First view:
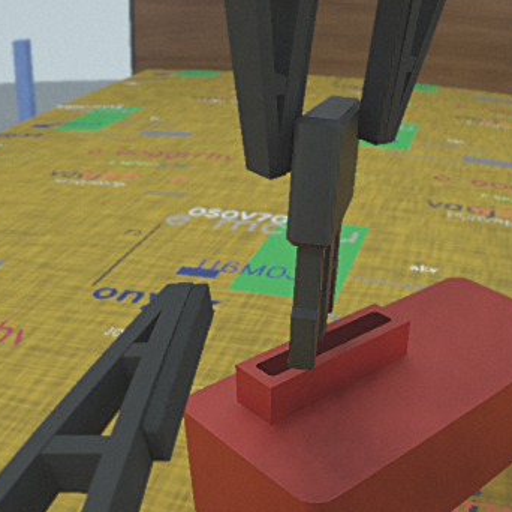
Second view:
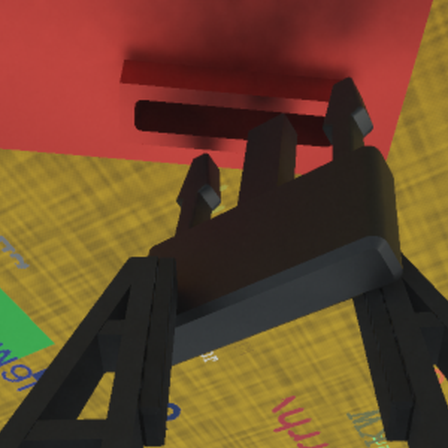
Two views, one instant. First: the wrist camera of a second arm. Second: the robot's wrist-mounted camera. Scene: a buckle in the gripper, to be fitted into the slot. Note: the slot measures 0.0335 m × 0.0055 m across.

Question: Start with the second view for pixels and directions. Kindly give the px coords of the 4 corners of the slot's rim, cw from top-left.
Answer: (134, 99), (339, 117), (333, 147), (134, 130)
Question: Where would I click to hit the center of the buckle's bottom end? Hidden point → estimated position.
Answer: (273, 131)
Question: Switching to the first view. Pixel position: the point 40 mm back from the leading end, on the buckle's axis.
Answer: (332, 124)
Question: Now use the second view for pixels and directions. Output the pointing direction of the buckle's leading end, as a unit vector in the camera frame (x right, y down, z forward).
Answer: [0.11, -0.73, 0.68]
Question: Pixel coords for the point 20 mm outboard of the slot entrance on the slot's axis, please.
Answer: (238, 192)
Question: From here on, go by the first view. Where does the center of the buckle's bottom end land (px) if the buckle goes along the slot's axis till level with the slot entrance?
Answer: (312, 354)
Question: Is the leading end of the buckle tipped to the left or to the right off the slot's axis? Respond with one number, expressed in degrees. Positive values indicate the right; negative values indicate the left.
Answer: -3
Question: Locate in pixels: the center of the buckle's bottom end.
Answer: (312, 335)
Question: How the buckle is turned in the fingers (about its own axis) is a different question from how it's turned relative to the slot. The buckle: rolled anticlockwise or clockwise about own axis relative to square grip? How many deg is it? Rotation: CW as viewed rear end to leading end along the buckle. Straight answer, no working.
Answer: anticlockwise, 31°
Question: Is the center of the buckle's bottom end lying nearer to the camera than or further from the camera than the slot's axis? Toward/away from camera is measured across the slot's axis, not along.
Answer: nearer
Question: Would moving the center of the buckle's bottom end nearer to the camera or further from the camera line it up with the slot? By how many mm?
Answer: further, 5 mm
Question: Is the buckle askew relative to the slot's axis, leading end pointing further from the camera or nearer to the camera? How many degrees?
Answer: nearer, 5°
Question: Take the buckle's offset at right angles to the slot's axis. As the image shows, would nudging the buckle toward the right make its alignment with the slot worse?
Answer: No
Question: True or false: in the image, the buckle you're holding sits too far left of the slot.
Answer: True
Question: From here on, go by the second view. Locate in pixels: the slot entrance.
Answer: (236, 124)
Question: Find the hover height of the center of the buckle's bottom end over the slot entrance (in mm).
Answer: 4 mm
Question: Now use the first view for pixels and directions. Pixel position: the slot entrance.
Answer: (327, 341)
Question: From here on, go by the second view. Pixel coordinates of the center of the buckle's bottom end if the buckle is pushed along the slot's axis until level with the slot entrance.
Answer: (271, 118)
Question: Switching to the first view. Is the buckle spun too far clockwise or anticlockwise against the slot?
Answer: anticlockwise
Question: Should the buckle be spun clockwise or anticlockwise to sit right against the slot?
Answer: clockwise
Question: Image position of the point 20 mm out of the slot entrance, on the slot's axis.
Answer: (331, 248)
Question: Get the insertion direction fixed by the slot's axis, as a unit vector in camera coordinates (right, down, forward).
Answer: [-0.06, 0.83, 0.55]
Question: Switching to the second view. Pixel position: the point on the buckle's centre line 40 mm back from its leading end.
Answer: (254, 298)
